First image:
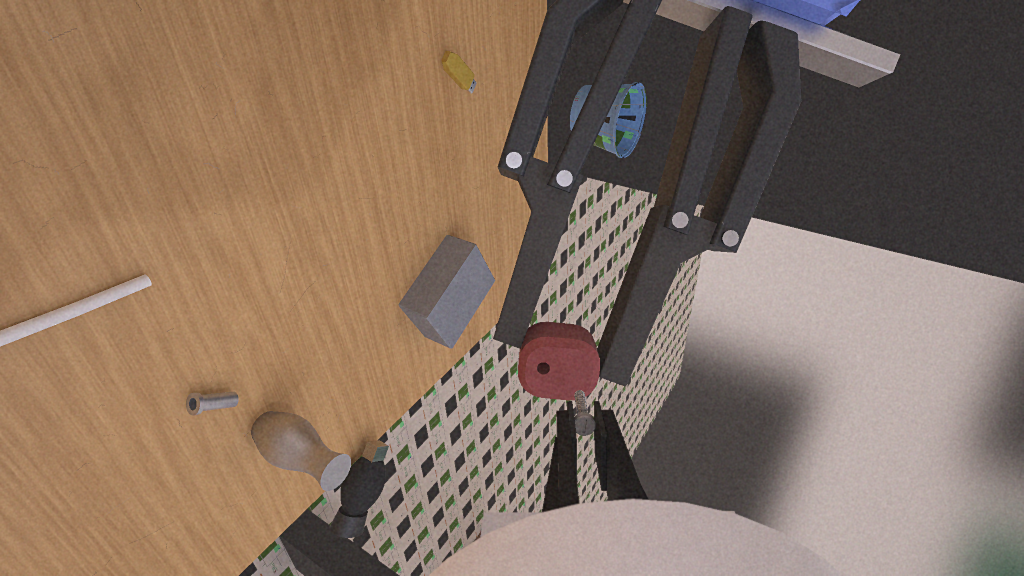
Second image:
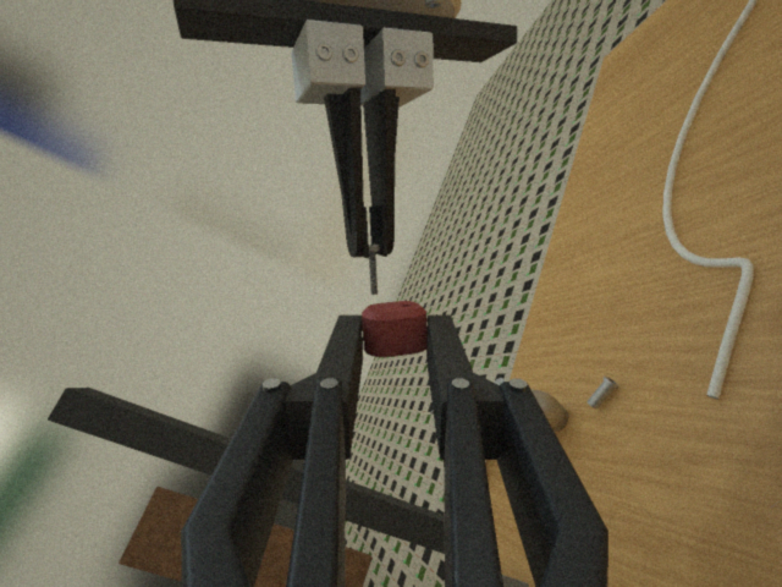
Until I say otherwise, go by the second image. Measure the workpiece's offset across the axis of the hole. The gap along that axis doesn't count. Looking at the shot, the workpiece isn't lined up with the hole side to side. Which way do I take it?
Right
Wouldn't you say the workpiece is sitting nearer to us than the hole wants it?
No
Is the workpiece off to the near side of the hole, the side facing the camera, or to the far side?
far
